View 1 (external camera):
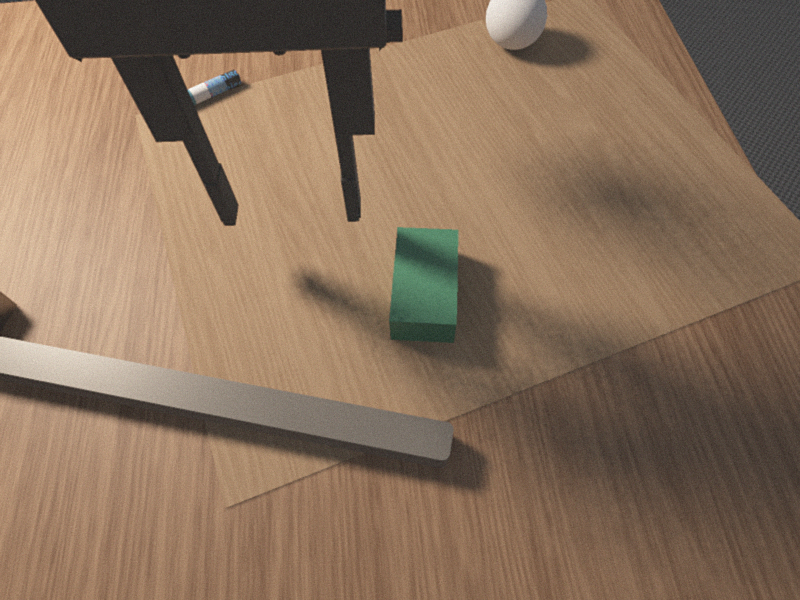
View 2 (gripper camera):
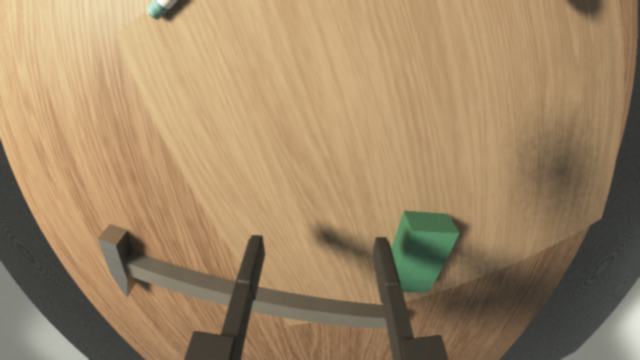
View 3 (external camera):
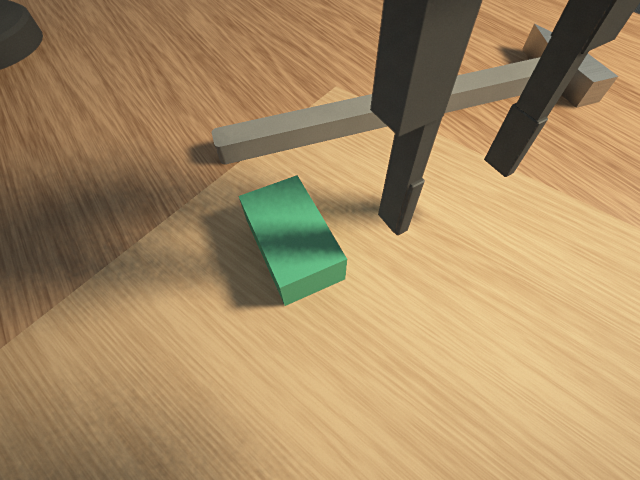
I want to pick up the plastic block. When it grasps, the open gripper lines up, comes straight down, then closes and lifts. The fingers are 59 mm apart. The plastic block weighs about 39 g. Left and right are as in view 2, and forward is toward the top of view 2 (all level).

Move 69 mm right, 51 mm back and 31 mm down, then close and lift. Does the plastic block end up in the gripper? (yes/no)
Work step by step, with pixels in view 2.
Open fingertips: (372, 267) and (444, 263)
Their height above the table: 4 mm
Way in: clear.
The fingers overlap it by 17 mm from their tips.
Width at the pads: 34 mm
Once gripped, the pads press on it head-on.
Weight: about 39 g
Center of mass: (417, 254), 18 mm horizontally from the middle of where it's gripped
The pads can hold that.
Answer: yes

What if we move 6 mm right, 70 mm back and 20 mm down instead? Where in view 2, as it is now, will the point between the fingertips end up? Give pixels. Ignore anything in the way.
(327, 296)

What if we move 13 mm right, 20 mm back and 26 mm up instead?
(344, 307)

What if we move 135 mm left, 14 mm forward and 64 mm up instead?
(48, 287)
